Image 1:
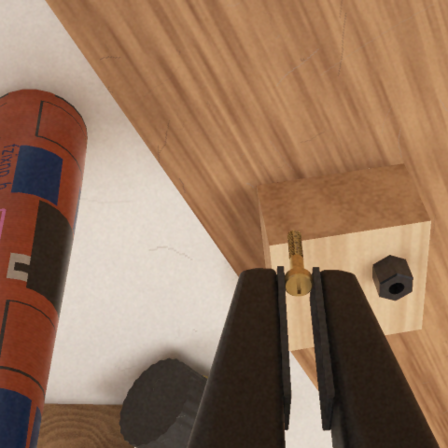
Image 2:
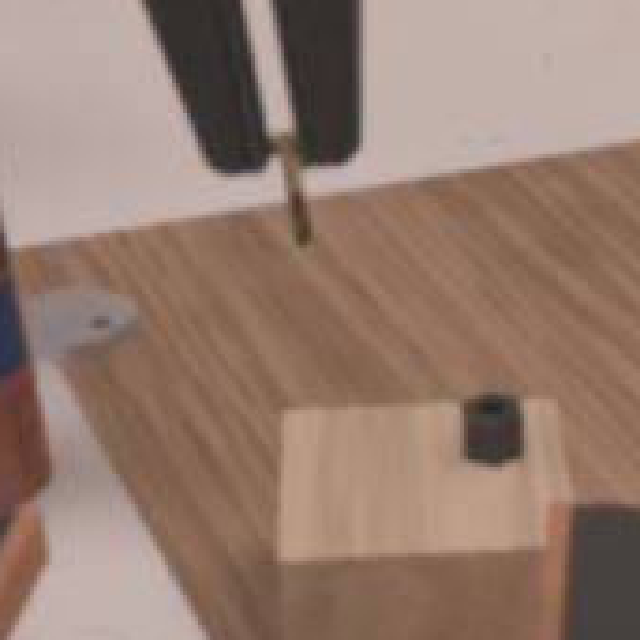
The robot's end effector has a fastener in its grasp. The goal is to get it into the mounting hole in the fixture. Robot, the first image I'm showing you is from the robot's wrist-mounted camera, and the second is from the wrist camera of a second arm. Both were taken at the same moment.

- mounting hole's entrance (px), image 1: (396, 288)
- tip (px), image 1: (294, 235)
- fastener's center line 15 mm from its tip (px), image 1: (297, 278)
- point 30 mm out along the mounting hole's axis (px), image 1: (431, 379)
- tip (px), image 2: (305, 244)
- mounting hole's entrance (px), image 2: (492, 407)
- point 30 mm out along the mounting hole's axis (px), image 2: (487, 221)
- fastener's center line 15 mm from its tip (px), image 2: (288, 152)
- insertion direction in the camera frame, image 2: [-0.04, 0.85, 0.53]
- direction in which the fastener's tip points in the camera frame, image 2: [0.09, 0.90, 0.44]
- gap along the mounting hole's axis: 11 mm
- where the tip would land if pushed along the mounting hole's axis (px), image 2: (309, 309)
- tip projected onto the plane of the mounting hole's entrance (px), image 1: (286, 203)
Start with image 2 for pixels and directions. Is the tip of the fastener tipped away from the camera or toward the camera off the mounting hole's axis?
toward
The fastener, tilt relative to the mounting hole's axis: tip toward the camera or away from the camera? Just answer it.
toward
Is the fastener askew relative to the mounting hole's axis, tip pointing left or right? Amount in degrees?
right, 6°
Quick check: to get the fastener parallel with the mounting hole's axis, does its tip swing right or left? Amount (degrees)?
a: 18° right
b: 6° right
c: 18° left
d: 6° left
d
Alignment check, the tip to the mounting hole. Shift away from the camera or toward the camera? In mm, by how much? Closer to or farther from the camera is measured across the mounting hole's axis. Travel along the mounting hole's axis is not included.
toward, 33 mm
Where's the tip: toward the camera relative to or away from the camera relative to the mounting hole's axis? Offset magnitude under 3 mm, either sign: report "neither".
away
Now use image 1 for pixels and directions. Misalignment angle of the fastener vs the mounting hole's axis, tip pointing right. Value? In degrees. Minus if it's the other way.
+5
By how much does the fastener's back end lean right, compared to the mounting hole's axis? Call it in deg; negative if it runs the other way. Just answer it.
-5
